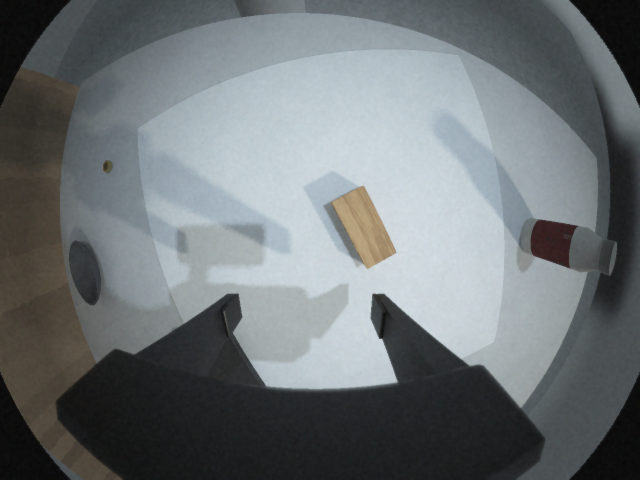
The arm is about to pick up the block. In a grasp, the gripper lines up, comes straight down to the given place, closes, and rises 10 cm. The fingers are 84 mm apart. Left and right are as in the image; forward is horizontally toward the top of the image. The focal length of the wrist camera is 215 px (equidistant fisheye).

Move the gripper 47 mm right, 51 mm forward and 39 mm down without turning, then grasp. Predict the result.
It's held firmly, and lifts cleanly.

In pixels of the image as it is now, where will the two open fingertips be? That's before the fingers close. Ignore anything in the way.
(313, 220) and (418, 220)
